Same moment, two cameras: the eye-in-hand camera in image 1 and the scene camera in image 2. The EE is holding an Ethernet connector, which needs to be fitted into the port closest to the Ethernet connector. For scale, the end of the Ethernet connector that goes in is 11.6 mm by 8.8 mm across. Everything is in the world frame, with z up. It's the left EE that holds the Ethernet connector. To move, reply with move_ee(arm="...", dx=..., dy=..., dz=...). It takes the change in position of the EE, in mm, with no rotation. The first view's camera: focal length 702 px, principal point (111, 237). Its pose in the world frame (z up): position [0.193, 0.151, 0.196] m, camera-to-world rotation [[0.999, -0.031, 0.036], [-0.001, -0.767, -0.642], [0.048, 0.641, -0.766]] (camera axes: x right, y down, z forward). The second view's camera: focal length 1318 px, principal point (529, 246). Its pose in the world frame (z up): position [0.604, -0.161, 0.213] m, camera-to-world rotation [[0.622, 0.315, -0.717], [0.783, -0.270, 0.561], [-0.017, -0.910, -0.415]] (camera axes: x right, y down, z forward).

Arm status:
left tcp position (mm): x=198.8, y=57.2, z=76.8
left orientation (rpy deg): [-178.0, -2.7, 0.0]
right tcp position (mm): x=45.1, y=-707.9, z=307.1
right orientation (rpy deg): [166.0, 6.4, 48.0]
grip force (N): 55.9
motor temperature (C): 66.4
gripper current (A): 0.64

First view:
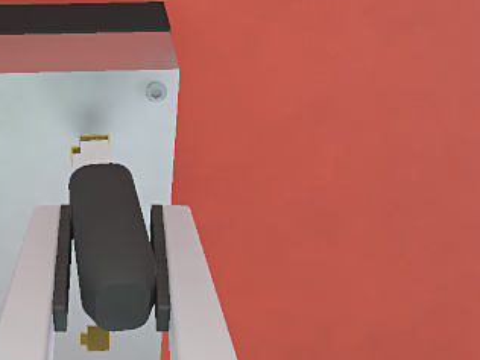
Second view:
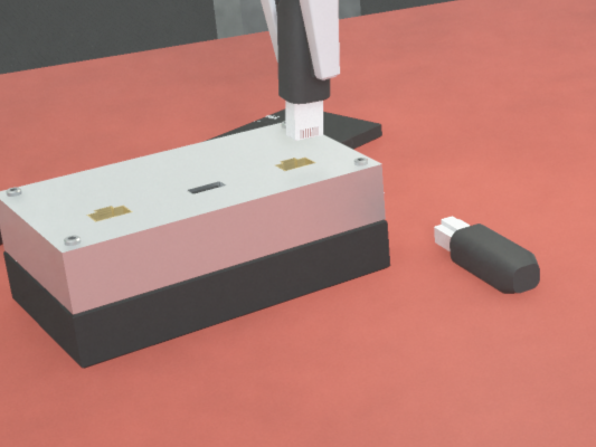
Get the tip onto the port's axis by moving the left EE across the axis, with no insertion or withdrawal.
move_ee(arm="left", dx=0.3, dy=-5.0, dz=0.0)
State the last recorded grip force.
55.9 N
